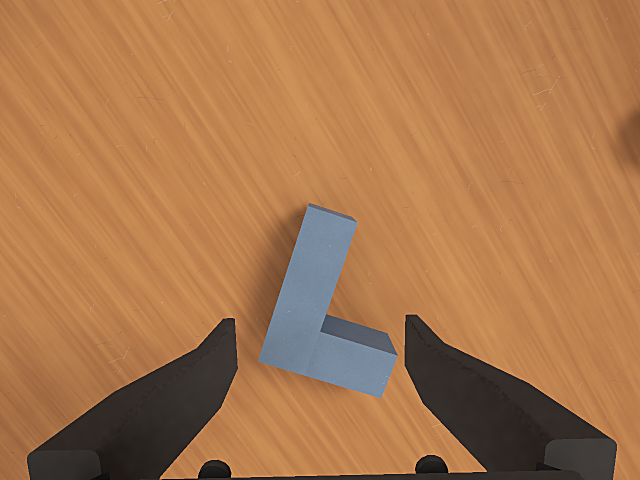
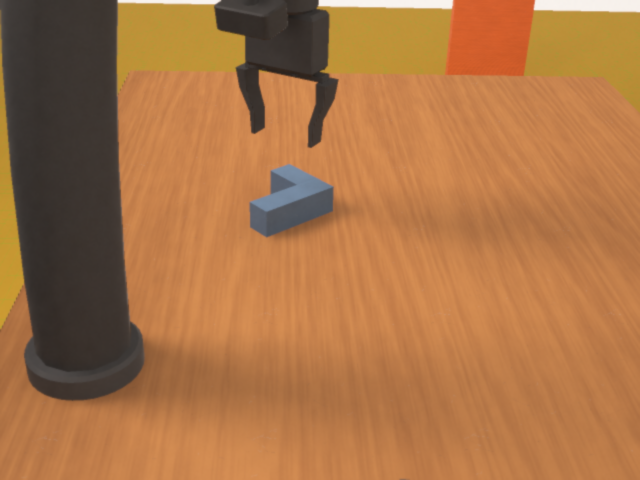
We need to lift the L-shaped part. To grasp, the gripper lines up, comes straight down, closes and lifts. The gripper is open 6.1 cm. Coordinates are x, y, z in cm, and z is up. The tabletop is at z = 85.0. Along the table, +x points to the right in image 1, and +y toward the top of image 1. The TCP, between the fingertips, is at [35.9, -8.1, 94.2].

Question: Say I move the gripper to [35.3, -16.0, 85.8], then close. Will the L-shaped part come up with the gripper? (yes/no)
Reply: no
